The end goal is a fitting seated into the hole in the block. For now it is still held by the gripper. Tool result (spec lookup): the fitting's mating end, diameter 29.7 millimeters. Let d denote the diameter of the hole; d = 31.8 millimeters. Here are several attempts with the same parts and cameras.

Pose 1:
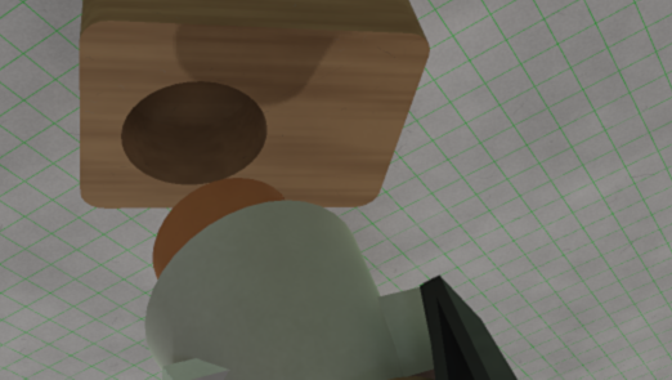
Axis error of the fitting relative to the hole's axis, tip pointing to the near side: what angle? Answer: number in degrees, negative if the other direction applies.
-14
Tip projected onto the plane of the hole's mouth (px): [213, 152]

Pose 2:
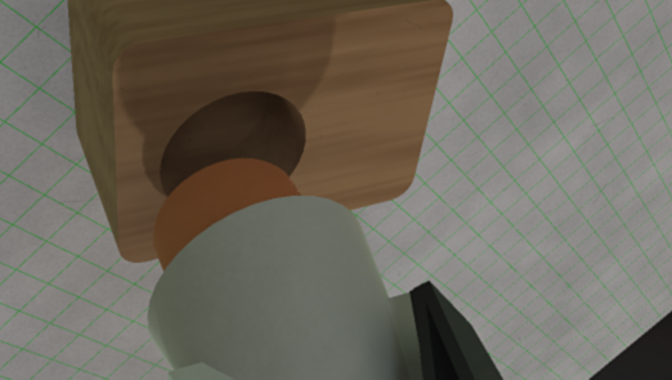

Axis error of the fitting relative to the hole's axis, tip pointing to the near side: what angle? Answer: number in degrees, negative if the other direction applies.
0
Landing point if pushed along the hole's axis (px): [208, 185]

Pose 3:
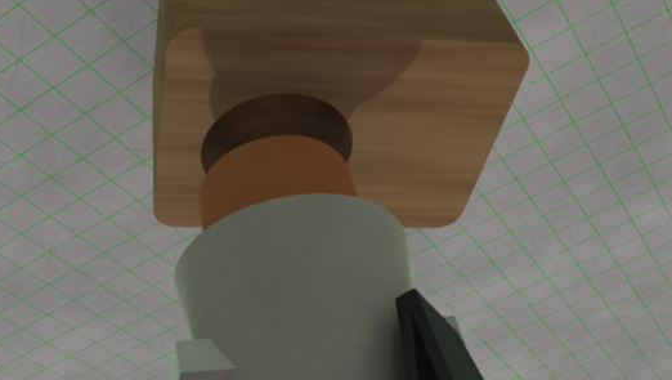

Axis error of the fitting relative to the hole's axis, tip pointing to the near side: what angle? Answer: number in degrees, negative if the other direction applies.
4
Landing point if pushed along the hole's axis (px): [267, 144]

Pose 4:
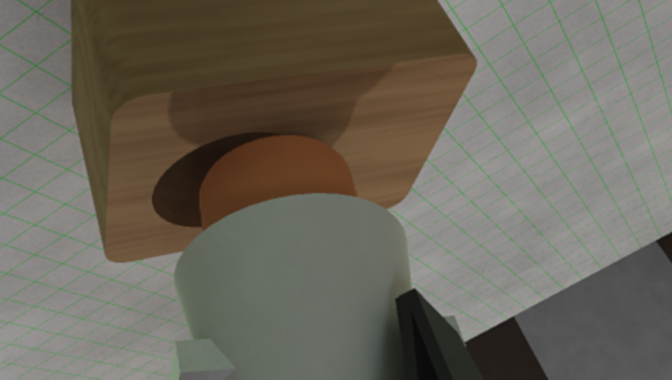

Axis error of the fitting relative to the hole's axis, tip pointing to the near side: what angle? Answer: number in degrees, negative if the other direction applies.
-8
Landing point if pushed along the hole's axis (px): [266, 164]

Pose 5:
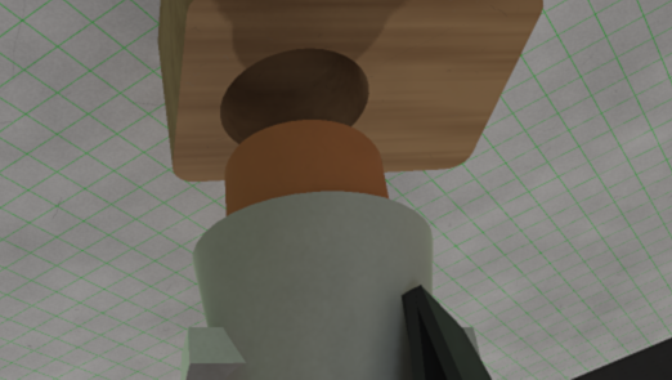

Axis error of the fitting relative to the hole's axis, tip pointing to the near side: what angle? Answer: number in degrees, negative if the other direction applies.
4
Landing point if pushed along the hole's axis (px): [284, 96]

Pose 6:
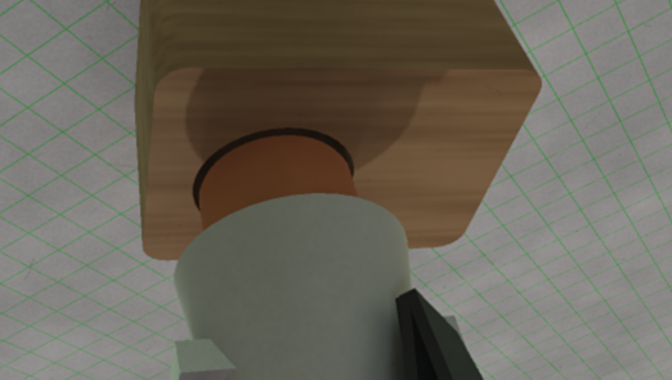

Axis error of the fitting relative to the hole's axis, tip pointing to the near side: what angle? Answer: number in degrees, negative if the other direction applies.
0
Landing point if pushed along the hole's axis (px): [274, 184]
